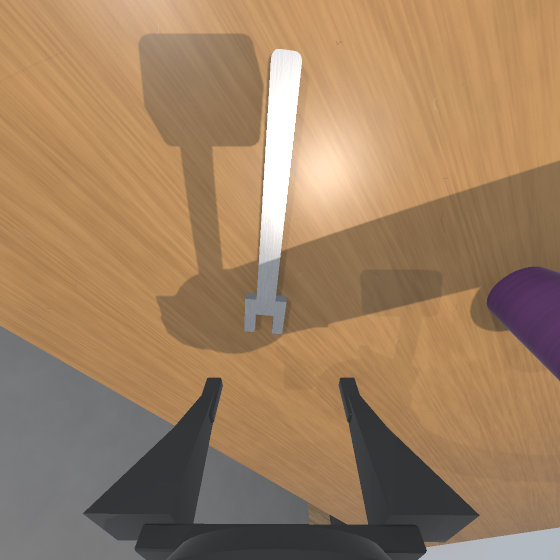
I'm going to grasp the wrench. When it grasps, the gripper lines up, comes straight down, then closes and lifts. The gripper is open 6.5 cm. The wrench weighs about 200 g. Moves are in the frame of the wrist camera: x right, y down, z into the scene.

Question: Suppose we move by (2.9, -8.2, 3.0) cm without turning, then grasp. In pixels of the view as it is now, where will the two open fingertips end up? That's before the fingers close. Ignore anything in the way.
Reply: (275, 243) and (369, 242)

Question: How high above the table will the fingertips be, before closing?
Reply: 0.5 cm

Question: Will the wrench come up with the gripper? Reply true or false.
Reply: false
